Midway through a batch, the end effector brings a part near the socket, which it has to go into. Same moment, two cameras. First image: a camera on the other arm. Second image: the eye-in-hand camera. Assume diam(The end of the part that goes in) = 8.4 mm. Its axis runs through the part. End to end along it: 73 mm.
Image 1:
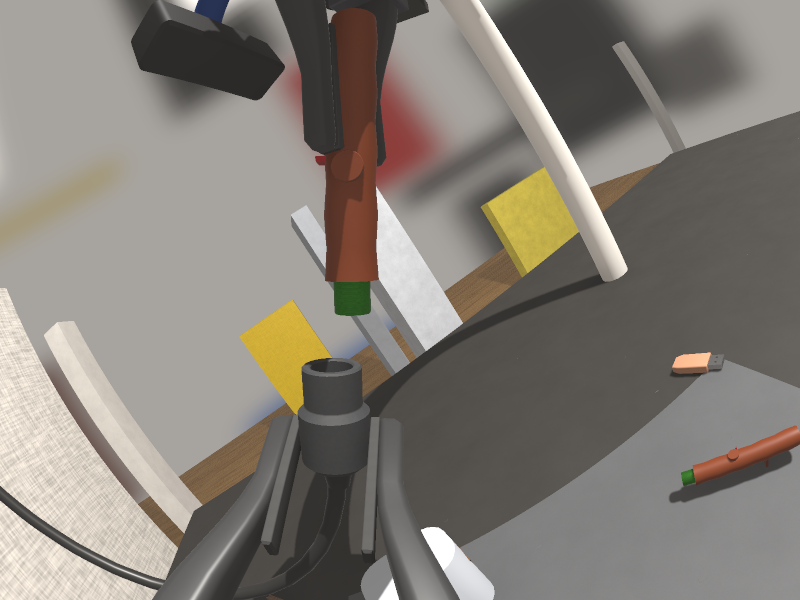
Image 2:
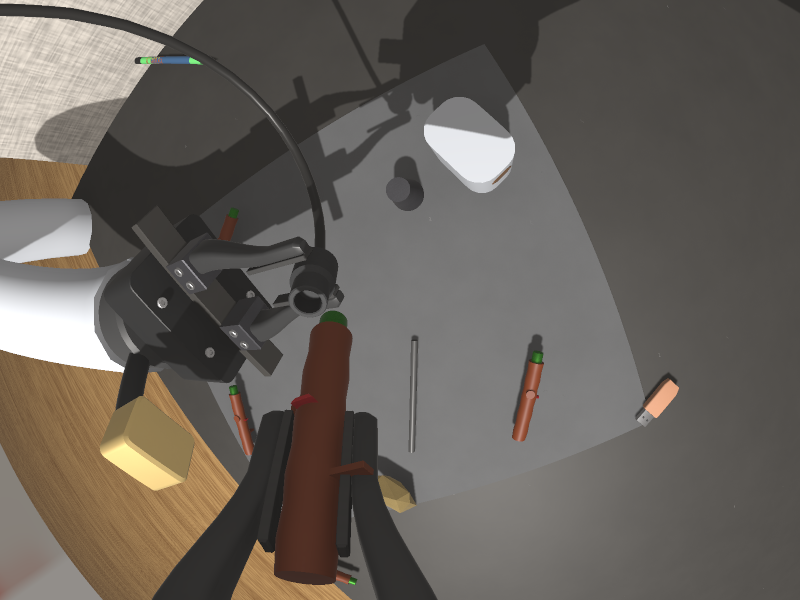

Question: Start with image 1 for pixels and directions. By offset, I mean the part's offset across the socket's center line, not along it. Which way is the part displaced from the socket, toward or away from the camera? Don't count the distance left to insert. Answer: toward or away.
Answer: away

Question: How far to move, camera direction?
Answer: 8.1 mm toward the camera.

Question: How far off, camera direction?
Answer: 8.1 mm too far from the camera.

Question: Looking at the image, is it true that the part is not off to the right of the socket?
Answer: No

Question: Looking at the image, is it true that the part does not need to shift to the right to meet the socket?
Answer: Yes
